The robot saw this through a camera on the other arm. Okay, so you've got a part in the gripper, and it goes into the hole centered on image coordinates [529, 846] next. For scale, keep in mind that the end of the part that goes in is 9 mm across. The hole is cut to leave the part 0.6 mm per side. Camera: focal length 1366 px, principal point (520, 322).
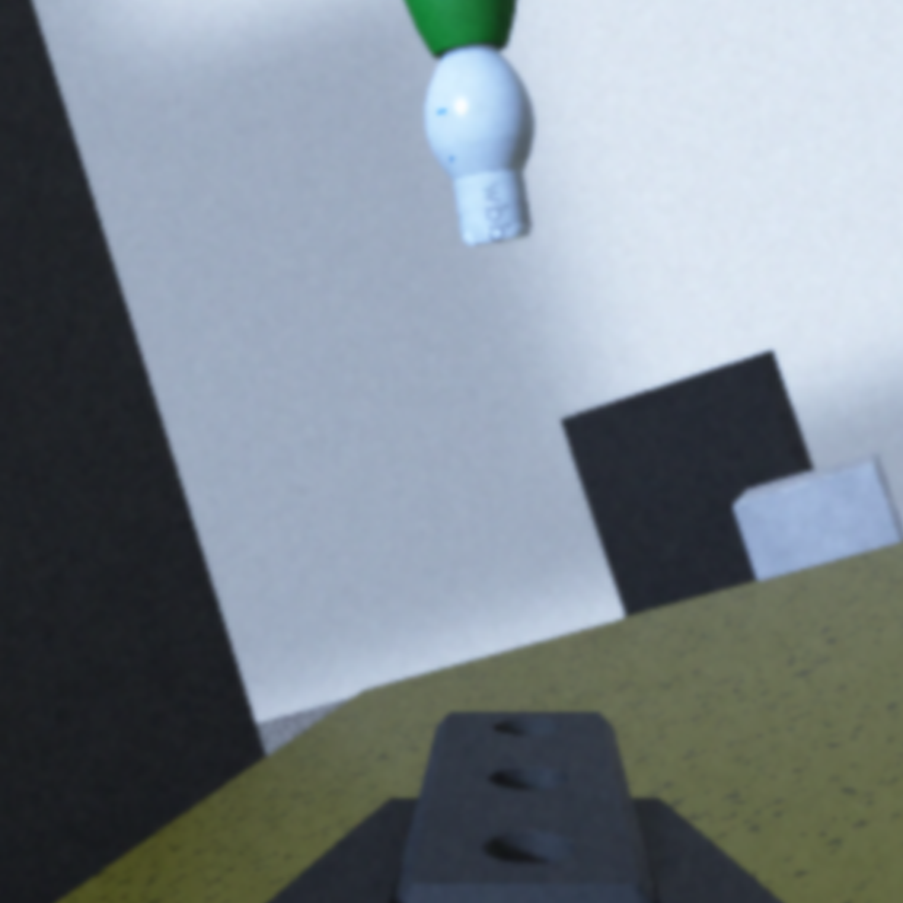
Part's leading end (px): (498, 240)
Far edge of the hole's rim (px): (528, 831)
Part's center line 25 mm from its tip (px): (469, 43)
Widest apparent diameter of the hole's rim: 91 px
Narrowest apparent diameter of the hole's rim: 31 px
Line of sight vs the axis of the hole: 71°
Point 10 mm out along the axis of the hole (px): (529, 756)
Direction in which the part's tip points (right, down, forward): [0.15, 0.99, 0.01]
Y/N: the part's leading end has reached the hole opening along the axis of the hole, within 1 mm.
No
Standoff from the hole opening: 69 mm
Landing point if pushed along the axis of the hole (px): (498, 800)
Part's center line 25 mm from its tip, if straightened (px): (498, 43)
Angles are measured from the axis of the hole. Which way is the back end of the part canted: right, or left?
It's canted left.
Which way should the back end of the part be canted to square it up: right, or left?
It should be canted right.
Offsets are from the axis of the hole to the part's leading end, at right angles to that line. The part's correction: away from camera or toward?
Toward the camera.
